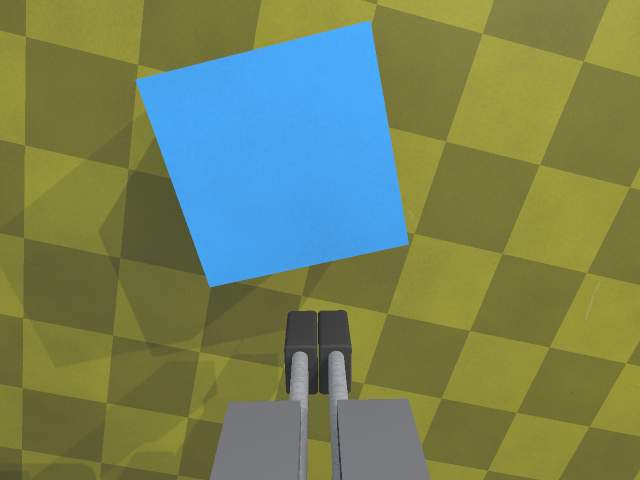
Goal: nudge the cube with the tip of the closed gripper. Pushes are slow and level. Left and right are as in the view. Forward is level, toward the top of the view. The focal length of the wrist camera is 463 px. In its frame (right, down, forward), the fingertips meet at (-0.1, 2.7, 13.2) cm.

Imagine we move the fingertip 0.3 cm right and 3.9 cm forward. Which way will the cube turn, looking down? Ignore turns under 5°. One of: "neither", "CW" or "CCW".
CCW
